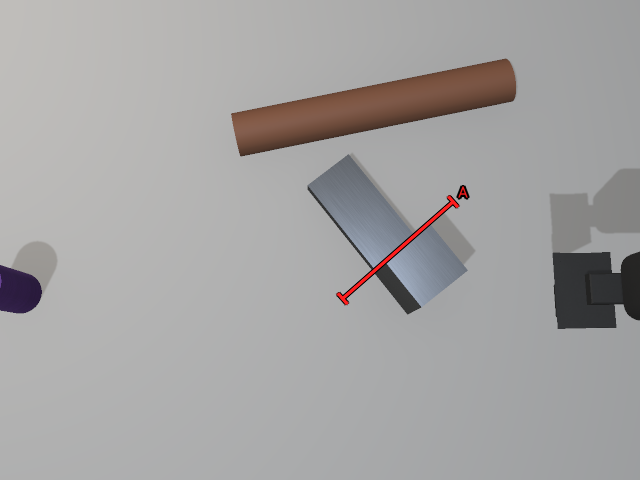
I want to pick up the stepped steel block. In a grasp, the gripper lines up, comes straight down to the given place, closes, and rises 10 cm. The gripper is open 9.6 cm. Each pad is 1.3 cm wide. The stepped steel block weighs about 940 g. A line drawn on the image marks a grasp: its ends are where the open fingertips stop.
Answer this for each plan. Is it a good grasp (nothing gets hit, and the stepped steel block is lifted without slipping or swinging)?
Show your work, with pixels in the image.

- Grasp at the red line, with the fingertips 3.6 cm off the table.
Open fingertips: (342, 298) and (453, 201)
Way in: clear.
The fingers overlap it by 3.1 cm from their tips.
Width at the pads: 3.6 cm
Once gripped, the pads press on it head-on.
Weight: about 940 g
Center of mass: (400, 254), 0.1 cm horizontally from the middle of where it's gripped
The pads can hold that.
Answer: Yes.
